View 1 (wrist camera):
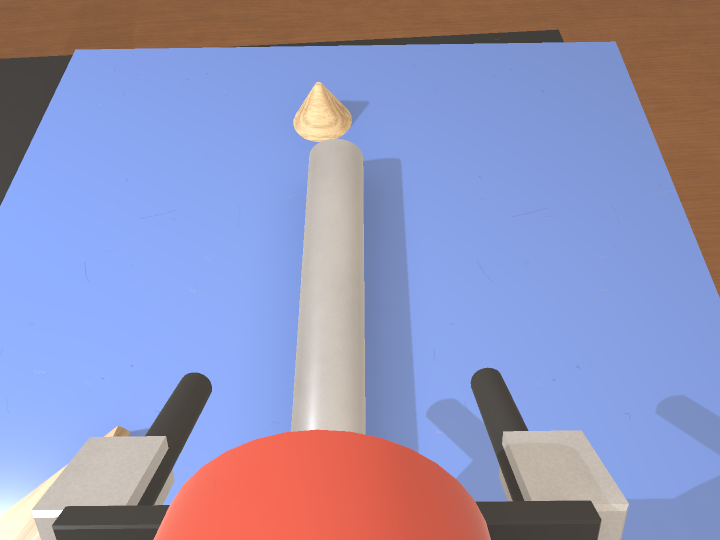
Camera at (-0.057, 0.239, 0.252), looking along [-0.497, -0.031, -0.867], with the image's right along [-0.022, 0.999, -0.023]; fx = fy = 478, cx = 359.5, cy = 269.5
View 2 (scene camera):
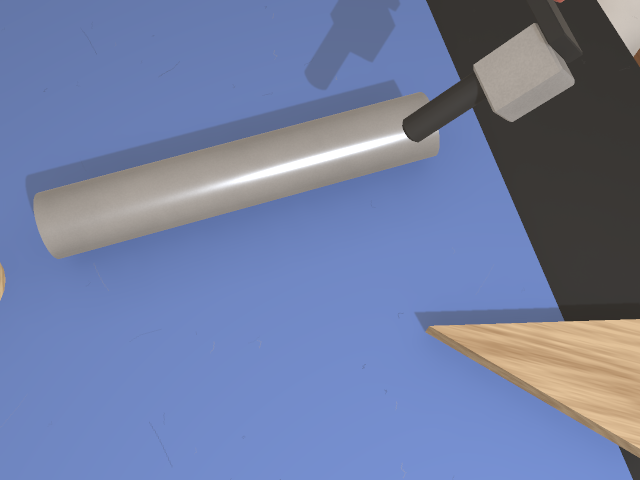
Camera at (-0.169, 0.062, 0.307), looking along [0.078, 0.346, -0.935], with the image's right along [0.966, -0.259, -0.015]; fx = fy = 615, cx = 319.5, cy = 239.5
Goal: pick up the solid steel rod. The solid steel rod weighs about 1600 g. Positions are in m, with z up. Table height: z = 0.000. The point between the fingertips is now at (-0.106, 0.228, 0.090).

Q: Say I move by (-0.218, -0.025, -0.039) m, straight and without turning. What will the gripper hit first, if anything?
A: Nothing

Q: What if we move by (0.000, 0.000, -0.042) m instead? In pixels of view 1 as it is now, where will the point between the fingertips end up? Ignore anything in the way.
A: (346, 411)

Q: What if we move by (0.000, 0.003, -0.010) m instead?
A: (351, 390)

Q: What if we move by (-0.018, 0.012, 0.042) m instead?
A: (375, 279)

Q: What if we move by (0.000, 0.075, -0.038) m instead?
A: (528, 411)
